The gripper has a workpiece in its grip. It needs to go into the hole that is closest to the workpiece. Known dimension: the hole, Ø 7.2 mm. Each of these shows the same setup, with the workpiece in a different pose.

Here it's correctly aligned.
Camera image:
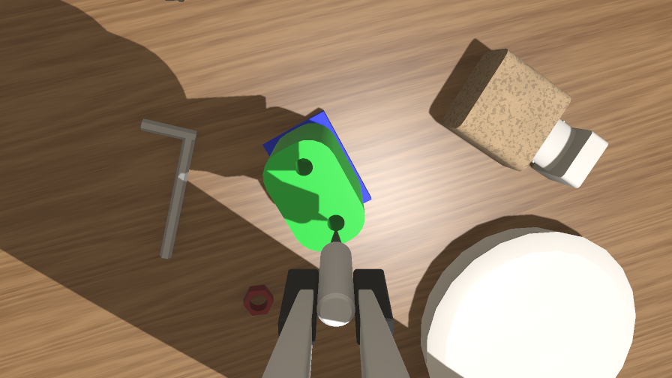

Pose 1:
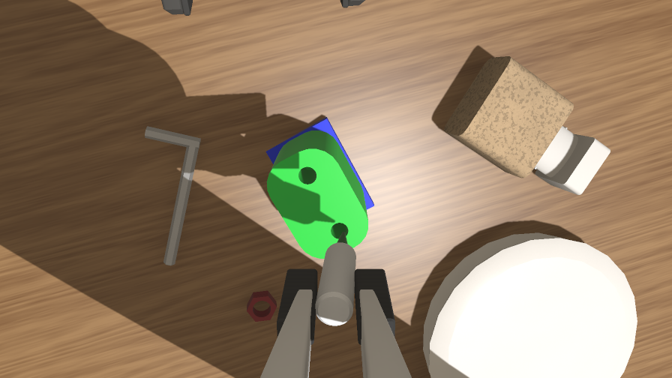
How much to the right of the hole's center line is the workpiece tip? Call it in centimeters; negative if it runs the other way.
0.16
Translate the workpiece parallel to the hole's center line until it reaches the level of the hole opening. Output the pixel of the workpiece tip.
(343, 224)
